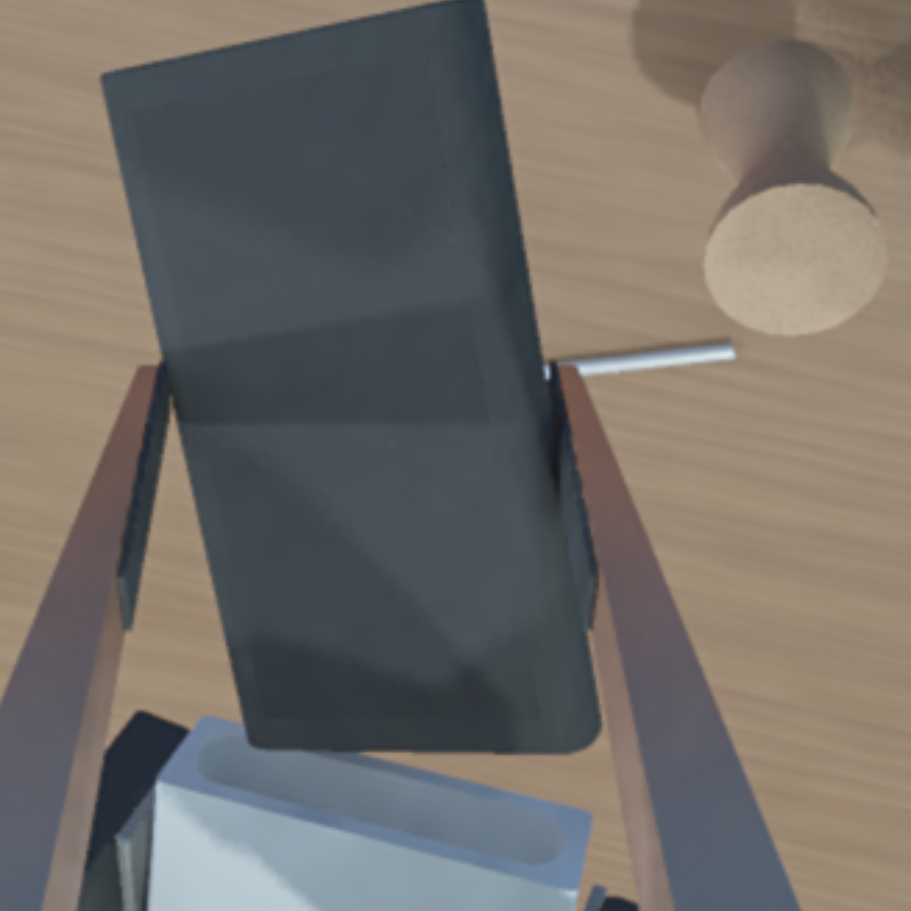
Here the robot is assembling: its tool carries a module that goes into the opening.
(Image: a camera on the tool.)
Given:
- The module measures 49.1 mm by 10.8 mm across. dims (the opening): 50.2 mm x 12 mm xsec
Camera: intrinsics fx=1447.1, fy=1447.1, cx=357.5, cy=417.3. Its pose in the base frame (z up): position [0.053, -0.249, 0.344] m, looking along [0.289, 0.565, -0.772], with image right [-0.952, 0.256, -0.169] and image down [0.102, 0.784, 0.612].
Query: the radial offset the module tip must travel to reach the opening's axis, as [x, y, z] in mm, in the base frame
[3.8, -1.8, 1.4]
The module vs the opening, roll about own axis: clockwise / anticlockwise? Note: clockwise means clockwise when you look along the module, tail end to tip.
clockwise
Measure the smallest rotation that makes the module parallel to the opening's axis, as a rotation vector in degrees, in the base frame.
[-3, 7, -17]
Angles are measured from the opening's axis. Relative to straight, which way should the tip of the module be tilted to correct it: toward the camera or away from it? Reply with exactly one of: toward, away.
away
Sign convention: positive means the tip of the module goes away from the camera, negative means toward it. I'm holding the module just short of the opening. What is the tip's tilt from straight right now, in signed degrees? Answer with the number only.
-5
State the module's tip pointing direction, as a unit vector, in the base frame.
[-0.01, 0.92, 0.38]
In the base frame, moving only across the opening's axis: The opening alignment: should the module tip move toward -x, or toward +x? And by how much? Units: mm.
3.8 mm +x
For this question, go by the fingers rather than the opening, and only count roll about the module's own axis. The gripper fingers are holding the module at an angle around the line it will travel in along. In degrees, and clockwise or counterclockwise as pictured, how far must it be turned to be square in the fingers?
23 degrees, counterclockwise
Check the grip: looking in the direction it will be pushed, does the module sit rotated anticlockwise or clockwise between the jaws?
It sits rotated clockwise between the jaws.
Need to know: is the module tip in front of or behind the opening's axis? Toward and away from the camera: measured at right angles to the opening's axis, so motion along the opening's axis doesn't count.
behind
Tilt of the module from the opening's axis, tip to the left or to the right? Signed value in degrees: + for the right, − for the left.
+18
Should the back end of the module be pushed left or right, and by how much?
Right, 18°
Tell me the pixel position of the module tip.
(418, 734)
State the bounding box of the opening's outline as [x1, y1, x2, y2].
[195, 735, 562, 864]
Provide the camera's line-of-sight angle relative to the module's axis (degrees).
65
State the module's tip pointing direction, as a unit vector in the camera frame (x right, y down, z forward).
[0.19, 0.96, 0.22]
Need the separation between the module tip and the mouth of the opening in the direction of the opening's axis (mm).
9.6
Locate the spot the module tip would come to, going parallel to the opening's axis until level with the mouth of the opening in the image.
(409, 796)
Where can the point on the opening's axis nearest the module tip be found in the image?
(385, 735)
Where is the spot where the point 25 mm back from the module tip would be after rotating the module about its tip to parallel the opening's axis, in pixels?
(443, 563)
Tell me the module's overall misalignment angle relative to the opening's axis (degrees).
19
